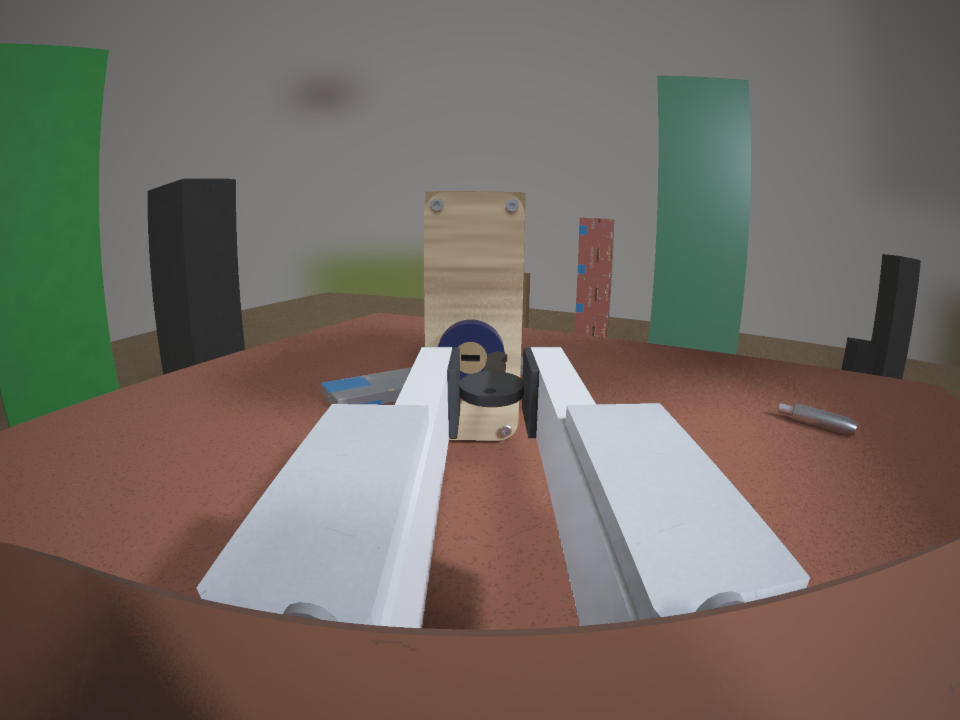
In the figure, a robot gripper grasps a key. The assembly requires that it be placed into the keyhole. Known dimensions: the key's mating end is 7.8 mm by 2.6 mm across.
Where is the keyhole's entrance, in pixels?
(470, 358)
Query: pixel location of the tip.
(499, 354)
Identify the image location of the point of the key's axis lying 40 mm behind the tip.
(488, 399)
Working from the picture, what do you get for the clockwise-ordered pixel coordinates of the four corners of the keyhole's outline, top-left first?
(460, 354), (480, 354), (480, 361), (460, 361)
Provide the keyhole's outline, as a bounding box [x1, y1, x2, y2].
[460, 354, 480, 361]
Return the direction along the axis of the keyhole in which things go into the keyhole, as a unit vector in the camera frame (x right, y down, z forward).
[0.00, -0.27, 0.96]
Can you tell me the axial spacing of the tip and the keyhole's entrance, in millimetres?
16.5 mm
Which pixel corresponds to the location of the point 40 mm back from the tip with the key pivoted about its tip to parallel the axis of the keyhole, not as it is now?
(504, 390)
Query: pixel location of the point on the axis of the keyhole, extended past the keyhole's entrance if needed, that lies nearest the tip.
(469, 369)
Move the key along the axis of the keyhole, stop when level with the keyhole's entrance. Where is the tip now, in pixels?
(497, 344)
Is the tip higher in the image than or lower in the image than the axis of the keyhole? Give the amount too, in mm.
higher, 5.9 mm
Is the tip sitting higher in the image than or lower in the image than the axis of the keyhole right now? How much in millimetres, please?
higher, 5.9 mm
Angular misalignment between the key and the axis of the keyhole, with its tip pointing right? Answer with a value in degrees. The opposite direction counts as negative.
6
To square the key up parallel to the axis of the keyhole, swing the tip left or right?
left
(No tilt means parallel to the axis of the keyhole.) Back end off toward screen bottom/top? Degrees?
Toward screen bottom, 4°
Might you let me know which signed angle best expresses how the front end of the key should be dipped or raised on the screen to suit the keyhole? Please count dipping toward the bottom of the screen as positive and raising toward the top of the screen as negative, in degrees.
+4°
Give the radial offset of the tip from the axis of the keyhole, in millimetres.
12.8 mm
